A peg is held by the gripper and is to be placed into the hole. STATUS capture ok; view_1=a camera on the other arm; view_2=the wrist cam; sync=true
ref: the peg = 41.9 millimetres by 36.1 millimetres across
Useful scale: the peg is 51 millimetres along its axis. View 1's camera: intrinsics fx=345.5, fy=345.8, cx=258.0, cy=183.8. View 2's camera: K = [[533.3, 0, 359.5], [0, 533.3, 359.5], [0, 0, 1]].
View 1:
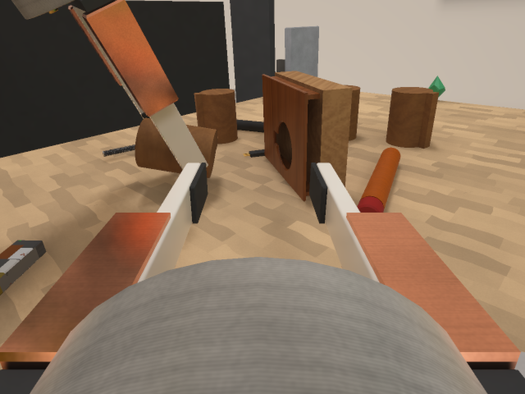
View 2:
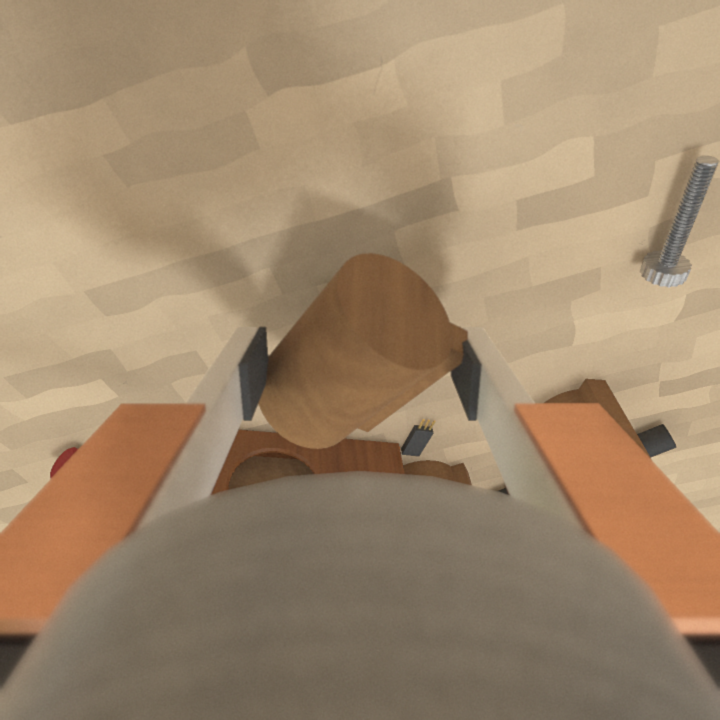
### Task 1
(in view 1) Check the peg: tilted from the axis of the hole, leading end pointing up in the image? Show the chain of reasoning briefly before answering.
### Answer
Leading end at (213, 154)
50 mm back along its center line: (145, 142)
If it were straight, that would be at (142, 162)
The difference has a component of 19.8 px up in the image
At about 1.4 px/mm, that's 19.8 / 1.4 = 14.1 mm
Its tail end leans asin(14.1 / 50) = 16° that way, so its leading end points down in the image
Answer: no
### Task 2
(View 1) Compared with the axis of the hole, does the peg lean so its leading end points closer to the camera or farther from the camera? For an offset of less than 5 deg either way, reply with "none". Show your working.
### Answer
If it were straight, the peg would be seen about 84° from end-on
It's seen about 95° from end-on
Its tail end leans 95 - 84 = 11° farther from the camera, so its leading end points closer to the camera
Answer: closer
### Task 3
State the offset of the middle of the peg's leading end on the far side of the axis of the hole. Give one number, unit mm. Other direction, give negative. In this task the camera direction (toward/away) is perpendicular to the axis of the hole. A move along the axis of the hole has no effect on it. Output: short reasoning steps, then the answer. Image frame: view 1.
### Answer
View 1: leading end at (213, 154), hole at (283, 146)
View 2: leading end at (307, 396), hole at (276, 487)
Let g be the gap along the axis, d the offset away from view 1's camera, and s the offset downward in view 1
s ≈ -0.5 mm
In view 1 it looks 52.1 mm out along the axis: 0.95 g + 0.3 d = 52.1
In view 2 it looks 1.9 mm across the axis (right is positive): 0.85 d - 0.53 s = 1.9
Solving: g = 54.2 mm, d = 1.9 mm
Answer: 1.9
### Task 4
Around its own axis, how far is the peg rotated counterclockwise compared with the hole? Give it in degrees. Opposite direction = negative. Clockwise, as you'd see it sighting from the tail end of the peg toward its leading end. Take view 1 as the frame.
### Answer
-6
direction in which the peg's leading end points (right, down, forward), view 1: [0.99, 0.16, 0.05]
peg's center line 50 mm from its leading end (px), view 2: (394, 311)
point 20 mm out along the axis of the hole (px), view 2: (284, 457)
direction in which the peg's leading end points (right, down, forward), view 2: [-0.53, 0.49, 0.69]
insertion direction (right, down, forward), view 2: [-0.25, 0.71, 0.66]
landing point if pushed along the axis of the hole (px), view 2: (281, 487)
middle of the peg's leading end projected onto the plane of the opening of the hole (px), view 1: (282, 145)
